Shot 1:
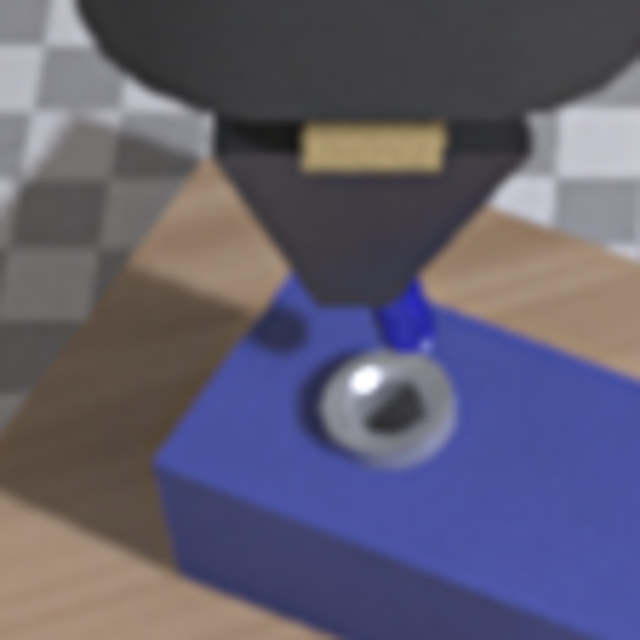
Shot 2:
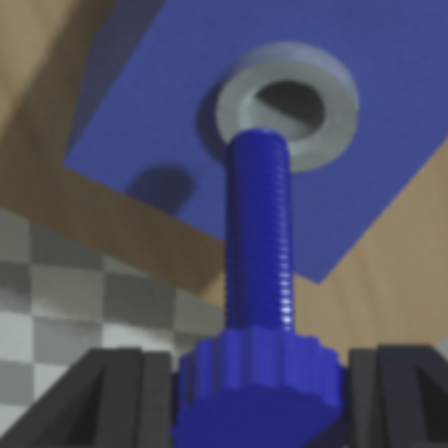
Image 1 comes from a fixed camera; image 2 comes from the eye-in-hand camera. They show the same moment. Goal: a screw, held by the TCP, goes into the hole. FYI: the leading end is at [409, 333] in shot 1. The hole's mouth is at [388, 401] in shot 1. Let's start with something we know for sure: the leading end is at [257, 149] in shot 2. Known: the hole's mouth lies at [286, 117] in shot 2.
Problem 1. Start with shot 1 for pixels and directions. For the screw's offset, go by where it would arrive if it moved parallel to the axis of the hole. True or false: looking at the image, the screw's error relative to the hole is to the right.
True
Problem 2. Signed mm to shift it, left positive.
3.3 mm
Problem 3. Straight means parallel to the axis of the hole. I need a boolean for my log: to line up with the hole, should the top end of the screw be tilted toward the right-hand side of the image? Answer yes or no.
yes
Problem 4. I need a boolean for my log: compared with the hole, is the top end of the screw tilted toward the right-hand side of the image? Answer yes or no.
no
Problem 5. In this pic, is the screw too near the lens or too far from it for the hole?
Too far
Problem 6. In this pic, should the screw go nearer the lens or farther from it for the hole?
Nearer
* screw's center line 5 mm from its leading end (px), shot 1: [400, 307]
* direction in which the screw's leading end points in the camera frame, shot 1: [0.07, 0.60, 0.79]
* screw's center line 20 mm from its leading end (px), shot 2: [259, 318]
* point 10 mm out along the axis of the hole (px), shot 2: [279, 186]
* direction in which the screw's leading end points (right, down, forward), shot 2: [0.01, -0.80, 0.60]
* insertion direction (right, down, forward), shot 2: [0.09, -0.74, 0.66]
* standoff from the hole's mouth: 8.6 mm
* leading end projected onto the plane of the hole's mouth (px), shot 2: [264, 91]
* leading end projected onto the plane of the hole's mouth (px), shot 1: [417, 383]
